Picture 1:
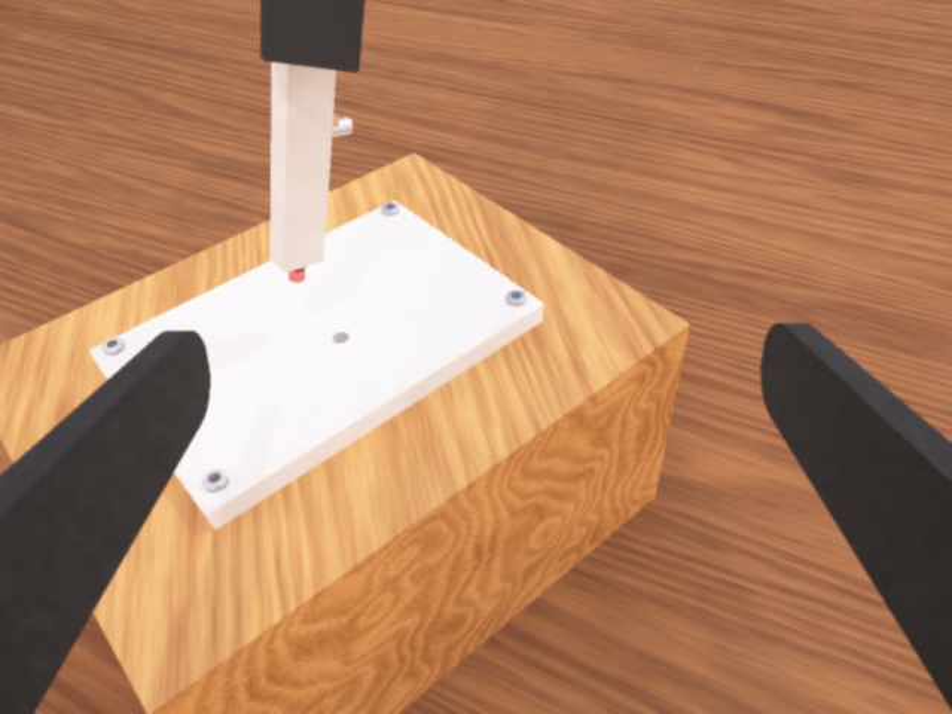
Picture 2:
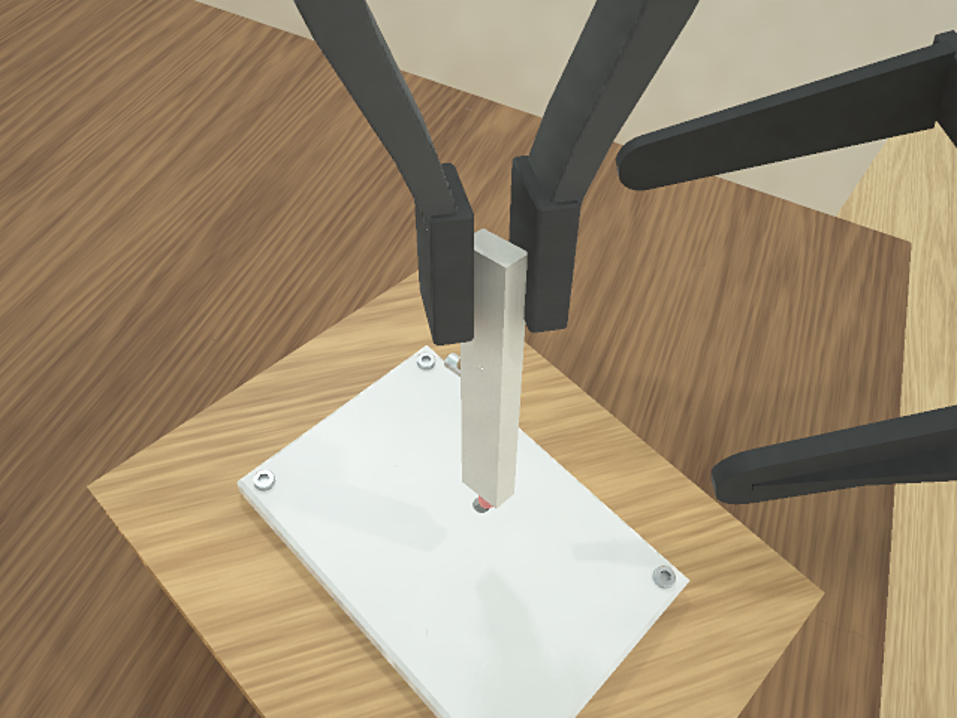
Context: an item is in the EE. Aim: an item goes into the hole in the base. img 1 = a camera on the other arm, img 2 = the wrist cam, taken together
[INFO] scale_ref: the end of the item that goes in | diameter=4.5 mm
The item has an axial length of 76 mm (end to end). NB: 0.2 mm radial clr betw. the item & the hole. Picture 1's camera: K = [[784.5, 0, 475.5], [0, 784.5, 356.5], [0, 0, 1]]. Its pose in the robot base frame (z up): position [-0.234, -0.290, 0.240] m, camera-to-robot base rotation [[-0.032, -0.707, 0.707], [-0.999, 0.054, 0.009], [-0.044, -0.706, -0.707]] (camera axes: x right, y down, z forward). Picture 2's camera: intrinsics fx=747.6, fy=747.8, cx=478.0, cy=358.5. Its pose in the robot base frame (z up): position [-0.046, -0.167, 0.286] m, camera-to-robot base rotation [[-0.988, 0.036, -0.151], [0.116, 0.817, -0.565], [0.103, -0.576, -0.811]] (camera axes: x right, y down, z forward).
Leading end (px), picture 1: [296, 278]
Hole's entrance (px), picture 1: [340, 337]
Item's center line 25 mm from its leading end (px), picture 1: [299, 193]
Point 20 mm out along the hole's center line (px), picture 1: [327, 281]
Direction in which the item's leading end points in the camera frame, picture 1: [-0.18, 0.75, 0.64]
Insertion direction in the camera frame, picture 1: [0.04, 0.71, 0.71]
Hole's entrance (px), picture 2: [481, 504]
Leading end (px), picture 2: [487, 501]
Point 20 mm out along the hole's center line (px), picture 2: [489, 472]
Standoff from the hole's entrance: 20 mm
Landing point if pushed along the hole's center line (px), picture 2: [479, 532]
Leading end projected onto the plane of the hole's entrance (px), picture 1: [311, 335]
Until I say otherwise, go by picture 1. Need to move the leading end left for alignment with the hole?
No
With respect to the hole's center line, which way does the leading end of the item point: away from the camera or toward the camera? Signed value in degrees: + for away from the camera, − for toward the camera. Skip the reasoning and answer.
-0.4
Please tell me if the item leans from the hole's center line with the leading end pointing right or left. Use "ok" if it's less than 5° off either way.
Left
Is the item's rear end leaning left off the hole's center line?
No
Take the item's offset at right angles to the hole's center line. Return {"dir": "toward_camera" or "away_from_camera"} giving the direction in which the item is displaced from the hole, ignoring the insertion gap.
{"dir": "away_from_camera"}
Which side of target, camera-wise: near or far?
Far.
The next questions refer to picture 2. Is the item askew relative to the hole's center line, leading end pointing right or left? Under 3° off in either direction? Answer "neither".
Right
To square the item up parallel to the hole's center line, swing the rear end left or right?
Right
